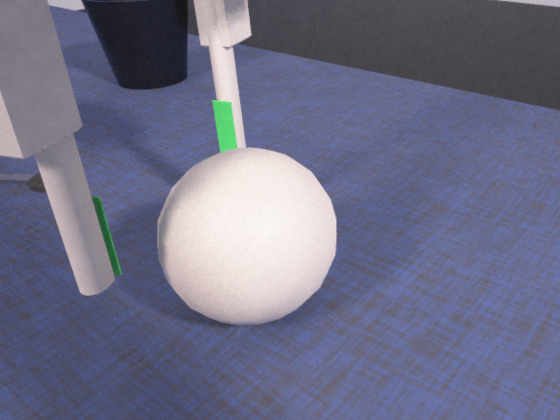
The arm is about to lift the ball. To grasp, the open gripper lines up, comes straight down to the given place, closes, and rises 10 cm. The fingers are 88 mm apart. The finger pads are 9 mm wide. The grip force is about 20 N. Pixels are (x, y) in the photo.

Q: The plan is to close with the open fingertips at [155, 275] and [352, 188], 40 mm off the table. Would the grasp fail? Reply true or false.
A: false
